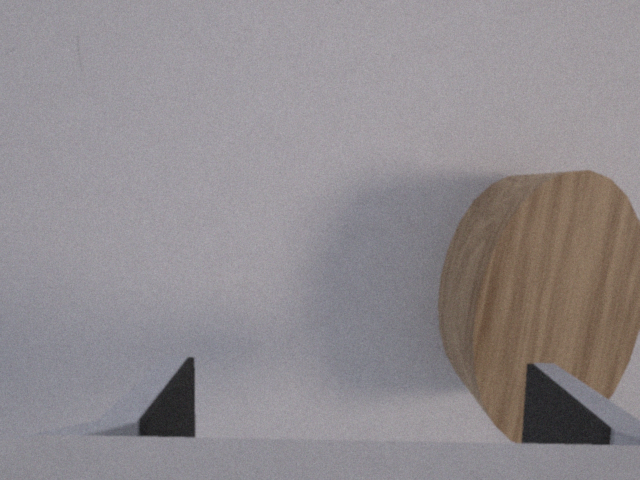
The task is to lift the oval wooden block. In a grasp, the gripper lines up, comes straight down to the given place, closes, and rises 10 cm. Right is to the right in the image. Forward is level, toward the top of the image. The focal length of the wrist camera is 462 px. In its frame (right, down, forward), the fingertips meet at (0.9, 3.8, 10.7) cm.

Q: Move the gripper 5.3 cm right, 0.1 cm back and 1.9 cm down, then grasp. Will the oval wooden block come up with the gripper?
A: Yes.

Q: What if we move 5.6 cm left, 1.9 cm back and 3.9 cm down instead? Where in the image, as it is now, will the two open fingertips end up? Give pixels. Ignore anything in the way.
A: (55, 401) and (292, 405)

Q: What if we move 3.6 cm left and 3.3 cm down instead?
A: (104, 349) and (356, 354)
